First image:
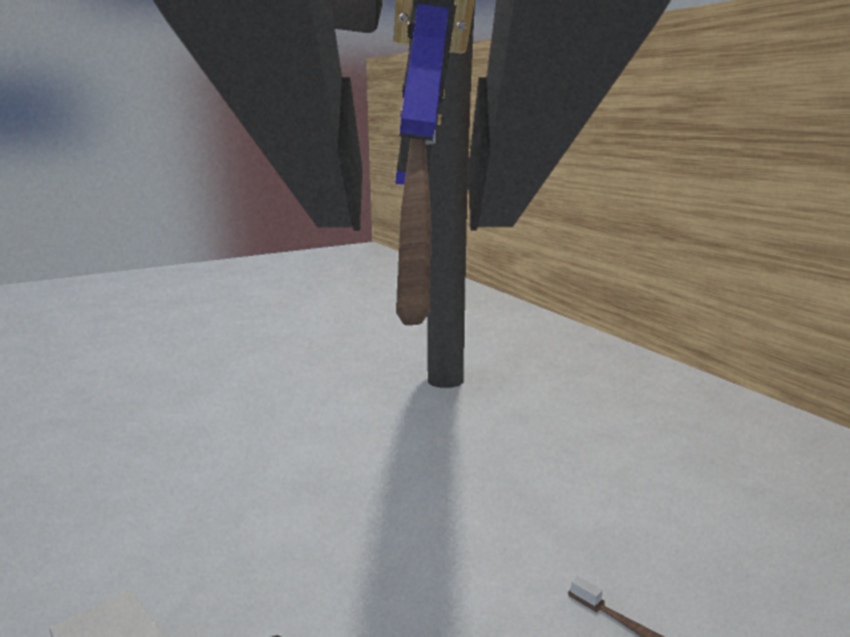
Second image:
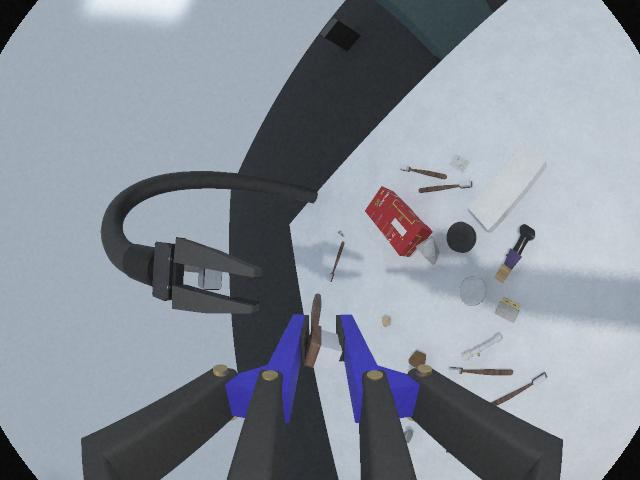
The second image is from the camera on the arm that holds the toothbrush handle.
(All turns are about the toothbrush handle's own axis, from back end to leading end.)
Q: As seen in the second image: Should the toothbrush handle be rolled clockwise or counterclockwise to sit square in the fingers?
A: counterclockwise
